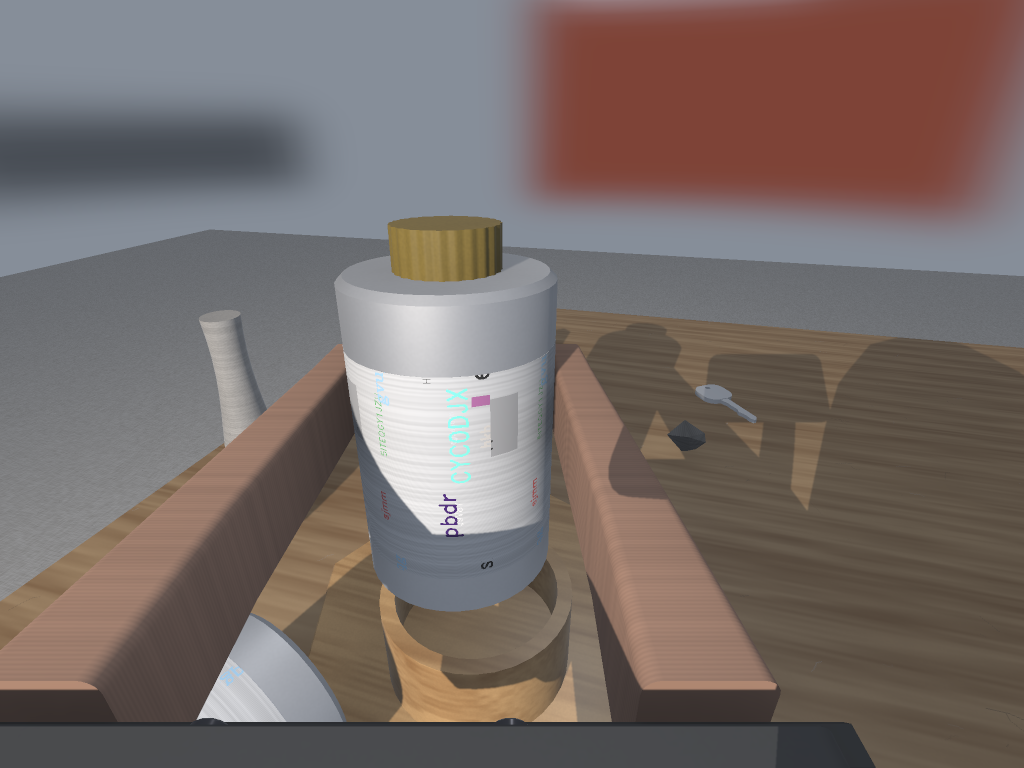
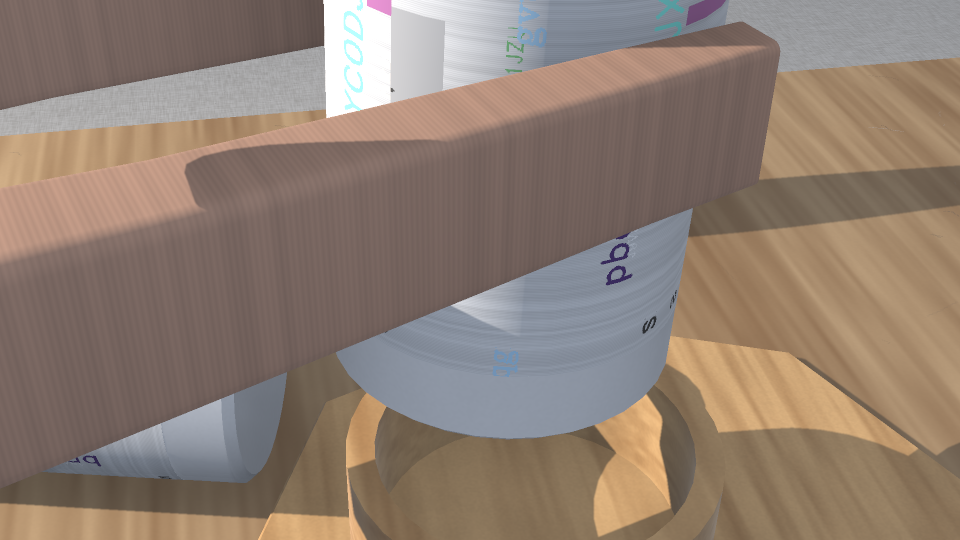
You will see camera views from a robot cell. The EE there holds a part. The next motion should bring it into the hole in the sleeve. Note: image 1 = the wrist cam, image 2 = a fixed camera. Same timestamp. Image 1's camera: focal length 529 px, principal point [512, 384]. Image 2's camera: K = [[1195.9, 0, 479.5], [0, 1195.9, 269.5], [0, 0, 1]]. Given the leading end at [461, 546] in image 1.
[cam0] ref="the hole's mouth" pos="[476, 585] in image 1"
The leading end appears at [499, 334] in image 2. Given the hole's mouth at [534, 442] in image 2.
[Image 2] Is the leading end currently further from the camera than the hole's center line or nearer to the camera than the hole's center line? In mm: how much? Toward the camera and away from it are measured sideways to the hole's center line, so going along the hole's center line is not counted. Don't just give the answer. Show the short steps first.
Image 2: leading end at [499, 334], hole at [534, 442]
Image 1: leading end at [461, 546], hole at [476, 585]
Let g be the gap along the axis, d the offset away from image 2's camera, and s the offset to the right in image 2
s ≈ -7.4 mm
In image 2 it looks 18.4 mm out along the axis: 0.73 g + 0.68 d + 0.02 s = 18.4
In image 1 it looks -4.6 mm across the axis (right is positive): -0.8 d + 0.59 s = -4.6
Solving: g = 25.1 mm, d = 0.3 mm
Final answer: further, 0.3 mm

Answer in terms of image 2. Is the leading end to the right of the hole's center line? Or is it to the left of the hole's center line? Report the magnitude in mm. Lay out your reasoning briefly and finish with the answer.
Leading end at [499, 334], hole at [534, 442]
Gap along the axis ≈ 25.0 mm
Pushed straight in, it lands at [495, 439]
Its miss has a component of 39.6 px to the left
Scale that way ≈ 5.33 px/mm
Offset = 39.6 / 5.33 = 7.4 mm
Final answer: left, 7.4 mm

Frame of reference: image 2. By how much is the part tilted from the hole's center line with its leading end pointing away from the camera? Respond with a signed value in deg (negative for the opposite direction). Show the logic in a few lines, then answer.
If it were straight, the part would be seen about 52° from end-on
It's seen about 53° from end-on
Its tail end leans 53 - 52 = 1° further from the camera, so its leading end points nearer to the camera
Final answer: -1

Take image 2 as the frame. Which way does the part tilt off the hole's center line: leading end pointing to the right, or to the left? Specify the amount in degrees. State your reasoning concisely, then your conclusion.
Leading end at [499, 334]
50 mm back along its center line: [518, 72]
If it were straight, that would be at [509, 74]
The difference has a component of 9.7 px to the right
At about 6.56 px/mm, that's 9.7 / 6.56 = 1.5 mm
Its tail end leans asin(1.5 / 50) = 2° that way, so its leading end points to the left
Final answer: left, 2 deg
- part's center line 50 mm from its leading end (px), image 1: [455, 416]
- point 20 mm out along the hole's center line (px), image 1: [475, 544]
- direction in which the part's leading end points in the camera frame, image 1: [0.00, 0.91, 0.41]
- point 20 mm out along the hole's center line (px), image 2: [540, 359]
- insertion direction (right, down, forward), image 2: [-0.02, 0.82, 0.57]
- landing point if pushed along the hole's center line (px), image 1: [464, 599]

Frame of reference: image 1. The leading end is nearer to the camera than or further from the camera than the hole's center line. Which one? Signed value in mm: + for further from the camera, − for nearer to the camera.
-5.8

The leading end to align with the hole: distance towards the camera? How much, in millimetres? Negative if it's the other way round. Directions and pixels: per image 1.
-5.8

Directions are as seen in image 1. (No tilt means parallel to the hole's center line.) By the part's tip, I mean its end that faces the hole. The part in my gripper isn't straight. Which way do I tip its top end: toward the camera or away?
Toward the camera.

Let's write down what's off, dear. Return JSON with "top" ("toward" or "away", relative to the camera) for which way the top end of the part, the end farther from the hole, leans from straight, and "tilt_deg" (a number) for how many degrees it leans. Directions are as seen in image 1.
{"top": "away", "tilt_deg": 2}
